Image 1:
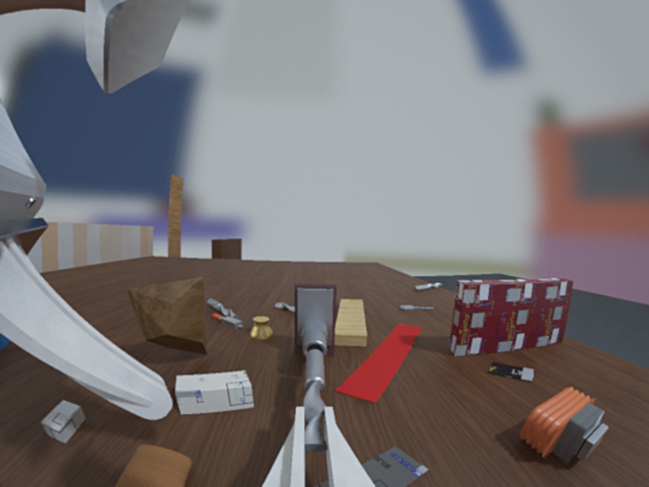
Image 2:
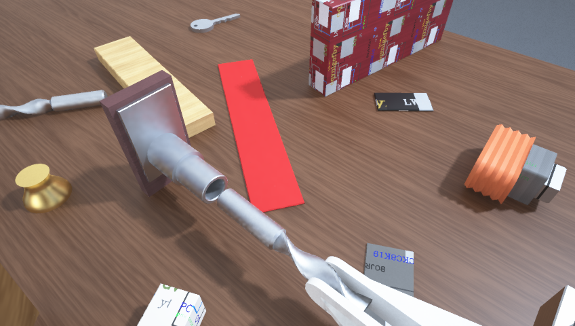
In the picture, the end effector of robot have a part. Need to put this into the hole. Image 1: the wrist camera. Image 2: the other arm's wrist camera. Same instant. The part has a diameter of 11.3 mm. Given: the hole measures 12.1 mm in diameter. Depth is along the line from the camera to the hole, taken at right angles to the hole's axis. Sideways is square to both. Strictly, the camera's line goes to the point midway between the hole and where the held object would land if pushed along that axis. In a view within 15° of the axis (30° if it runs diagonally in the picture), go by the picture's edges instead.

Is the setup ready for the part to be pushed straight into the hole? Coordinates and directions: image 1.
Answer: Yes. It's lined up and straight, so push it straight in.
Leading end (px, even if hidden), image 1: [314, 356]
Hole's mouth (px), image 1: [314, 351]
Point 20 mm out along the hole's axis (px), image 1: [315, 365]
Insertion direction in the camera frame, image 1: [-0.04, -0.03, 1.00]
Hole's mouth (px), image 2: [215, 190]
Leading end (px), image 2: [224, 196]
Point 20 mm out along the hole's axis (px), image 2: [242, 211]
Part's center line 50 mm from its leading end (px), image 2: [299, 257]
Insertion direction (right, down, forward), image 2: [-0.75, -0.48, 0.46]
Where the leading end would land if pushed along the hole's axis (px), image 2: [215, 190]
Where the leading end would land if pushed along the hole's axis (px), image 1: [314, 351]
